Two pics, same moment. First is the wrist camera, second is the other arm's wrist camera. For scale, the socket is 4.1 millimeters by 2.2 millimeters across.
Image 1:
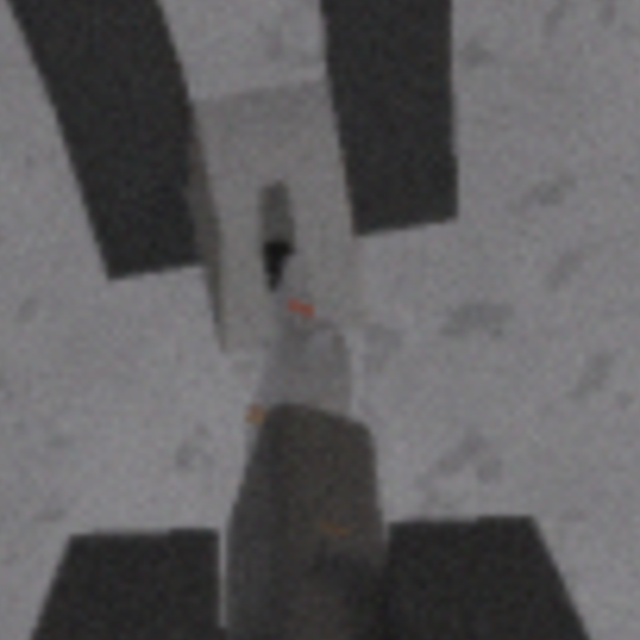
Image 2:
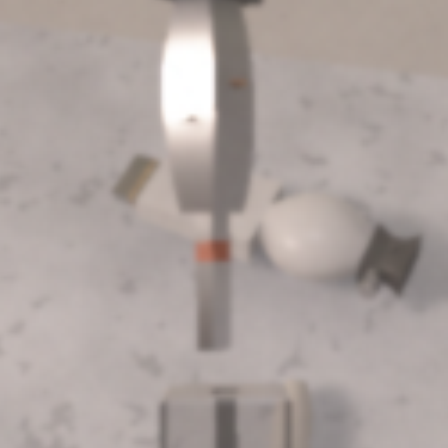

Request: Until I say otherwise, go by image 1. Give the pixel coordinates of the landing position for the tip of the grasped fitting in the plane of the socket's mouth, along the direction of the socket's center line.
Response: (291, 257)

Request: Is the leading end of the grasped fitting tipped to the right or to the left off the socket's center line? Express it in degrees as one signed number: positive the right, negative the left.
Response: 0.0

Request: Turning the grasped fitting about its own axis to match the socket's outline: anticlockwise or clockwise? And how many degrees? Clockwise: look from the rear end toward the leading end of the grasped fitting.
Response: Unclear from this view: somewhere between 11.0° anticlockwise and 46.0° anticlockwise. A closer look or another angle would help.

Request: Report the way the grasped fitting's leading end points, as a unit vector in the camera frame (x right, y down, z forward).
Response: [-0.03, -0.46, 0.89]

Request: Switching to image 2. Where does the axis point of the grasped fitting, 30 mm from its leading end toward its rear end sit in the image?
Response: (209, 44)

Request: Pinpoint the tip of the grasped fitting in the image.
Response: (214, 350)

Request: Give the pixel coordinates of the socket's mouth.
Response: (225, 390)

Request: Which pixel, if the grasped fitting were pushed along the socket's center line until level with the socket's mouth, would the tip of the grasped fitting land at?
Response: (215, 391)

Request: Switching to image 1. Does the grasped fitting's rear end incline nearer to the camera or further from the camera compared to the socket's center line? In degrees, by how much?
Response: 0.0°

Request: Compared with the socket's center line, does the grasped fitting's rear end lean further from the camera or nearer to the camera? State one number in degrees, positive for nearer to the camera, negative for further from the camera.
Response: 0.0

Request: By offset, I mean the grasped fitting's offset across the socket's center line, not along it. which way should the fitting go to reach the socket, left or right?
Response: left

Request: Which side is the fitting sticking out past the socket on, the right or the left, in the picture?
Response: right

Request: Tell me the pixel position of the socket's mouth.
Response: (280, 265)

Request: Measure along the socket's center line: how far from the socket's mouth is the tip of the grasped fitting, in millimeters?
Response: 4.2 mm

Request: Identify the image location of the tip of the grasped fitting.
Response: (291, 278)

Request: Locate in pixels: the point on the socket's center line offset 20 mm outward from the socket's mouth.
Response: (283, 372)

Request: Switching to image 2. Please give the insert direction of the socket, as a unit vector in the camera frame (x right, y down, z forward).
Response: [0.01, 0.99, 0.11]
